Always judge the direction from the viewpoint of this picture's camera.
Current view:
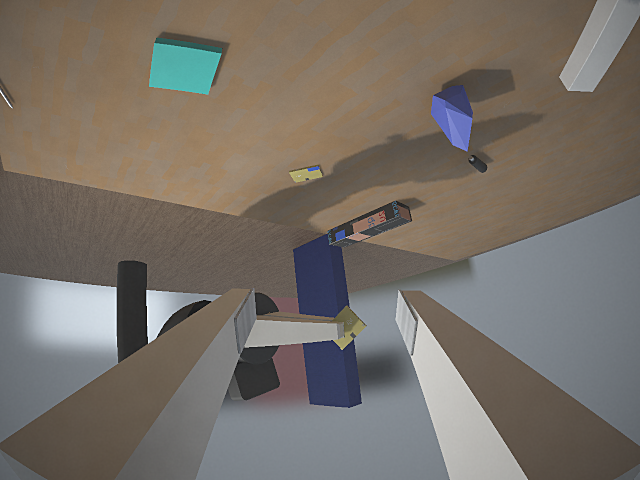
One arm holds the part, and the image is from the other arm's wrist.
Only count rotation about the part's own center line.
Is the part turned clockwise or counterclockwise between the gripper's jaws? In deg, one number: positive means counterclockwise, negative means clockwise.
+8

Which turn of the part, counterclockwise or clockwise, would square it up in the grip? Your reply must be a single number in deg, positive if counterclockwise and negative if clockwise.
-8
